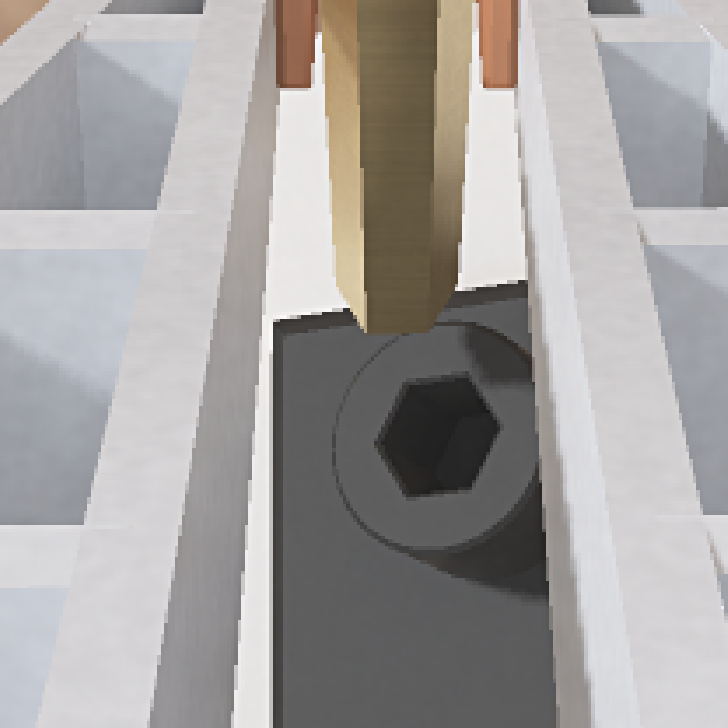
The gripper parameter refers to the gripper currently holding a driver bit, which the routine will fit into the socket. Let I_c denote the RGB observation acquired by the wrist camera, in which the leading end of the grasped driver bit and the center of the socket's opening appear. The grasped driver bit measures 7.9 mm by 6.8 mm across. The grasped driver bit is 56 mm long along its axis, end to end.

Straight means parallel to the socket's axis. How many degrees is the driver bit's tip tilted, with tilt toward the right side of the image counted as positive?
-24°
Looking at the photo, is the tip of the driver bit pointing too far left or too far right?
It's pointing too far left.
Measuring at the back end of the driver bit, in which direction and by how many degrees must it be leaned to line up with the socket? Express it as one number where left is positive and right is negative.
+24°
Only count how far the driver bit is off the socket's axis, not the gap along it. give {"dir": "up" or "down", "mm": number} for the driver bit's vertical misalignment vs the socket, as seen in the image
{"dir": "up", "mm": 8}
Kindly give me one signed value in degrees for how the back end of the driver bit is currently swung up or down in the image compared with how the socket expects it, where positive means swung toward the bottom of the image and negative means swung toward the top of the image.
-6°
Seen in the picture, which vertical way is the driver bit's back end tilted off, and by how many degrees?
Up, 6°
